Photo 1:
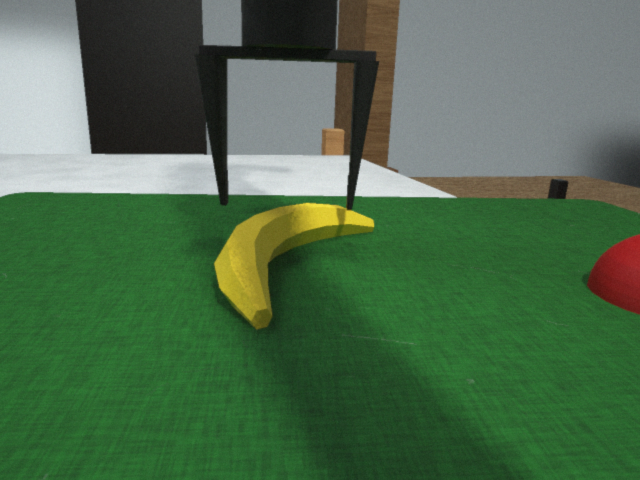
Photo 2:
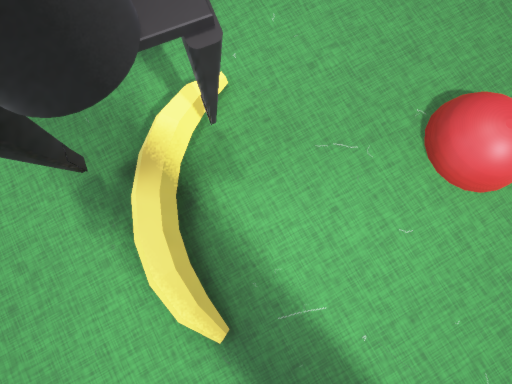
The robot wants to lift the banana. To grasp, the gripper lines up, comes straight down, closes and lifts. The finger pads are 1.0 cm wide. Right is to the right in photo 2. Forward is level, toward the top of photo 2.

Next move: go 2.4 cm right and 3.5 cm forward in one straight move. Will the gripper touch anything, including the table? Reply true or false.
false
